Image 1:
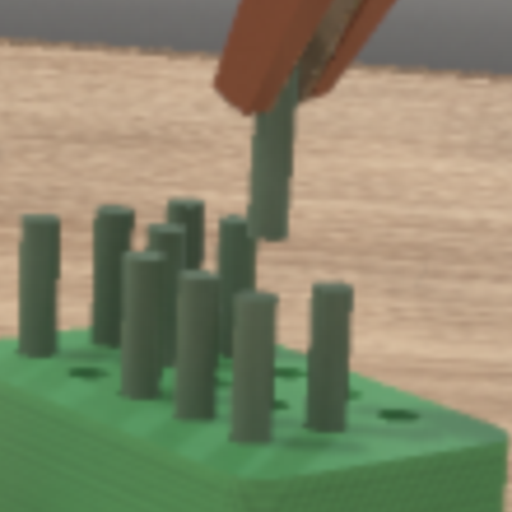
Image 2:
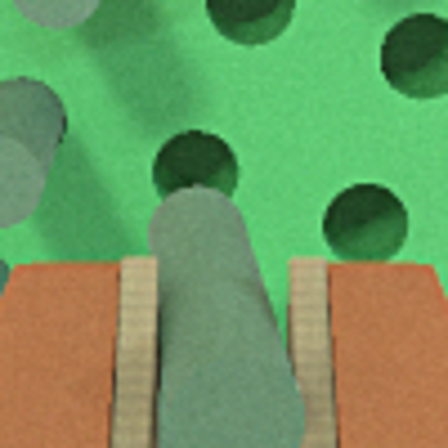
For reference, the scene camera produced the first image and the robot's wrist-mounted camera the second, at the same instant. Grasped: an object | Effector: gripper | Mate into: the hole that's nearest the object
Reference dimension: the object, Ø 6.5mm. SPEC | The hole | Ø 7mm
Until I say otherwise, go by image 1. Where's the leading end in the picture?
(266, 237)

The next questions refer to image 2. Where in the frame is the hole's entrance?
(195, 173)

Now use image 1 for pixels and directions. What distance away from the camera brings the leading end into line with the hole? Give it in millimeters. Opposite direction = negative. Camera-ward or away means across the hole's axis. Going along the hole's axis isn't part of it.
-1

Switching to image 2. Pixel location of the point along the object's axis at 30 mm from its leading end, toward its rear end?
(228, 381)

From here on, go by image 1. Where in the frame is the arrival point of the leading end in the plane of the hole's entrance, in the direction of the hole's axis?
(259, 402)

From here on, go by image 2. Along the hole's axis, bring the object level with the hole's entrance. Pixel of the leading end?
(194, 151)

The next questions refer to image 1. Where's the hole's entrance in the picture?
(269, 404)

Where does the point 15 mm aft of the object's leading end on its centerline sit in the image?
(273, 141)

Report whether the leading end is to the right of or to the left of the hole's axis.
left

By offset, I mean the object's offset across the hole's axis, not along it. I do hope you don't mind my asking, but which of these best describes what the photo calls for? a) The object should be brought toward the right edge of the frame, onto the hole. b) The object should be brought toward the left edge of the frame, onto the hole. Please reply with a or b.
a

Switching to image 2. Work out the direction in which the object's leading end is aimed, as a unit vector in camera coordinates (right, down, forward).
[-0.07, -0.20, 0.98]

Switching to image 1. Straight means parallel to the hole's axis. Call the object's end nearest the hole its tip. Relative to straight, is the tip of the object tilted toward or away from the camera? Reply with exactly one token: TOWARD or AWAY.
TOWARD

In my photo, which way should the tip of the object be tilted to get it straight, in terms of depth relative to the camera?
Away from the camera

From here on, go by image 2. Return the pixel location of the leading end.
(196, 234)

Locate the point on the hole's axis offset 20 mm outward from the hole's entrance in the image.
(197, 235)

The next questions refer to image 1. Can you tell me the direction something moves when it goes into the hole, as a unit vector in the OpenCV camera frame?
[-0.06, 0.93, 0.35]

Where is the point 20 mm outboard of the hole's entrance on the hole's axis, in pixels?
(274, 280)

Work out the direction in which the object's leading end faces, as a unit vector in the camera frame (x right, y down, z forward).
[-0.08, 0.95, 0.31]

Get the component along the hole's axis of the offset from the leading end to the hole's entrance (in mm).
27 mm
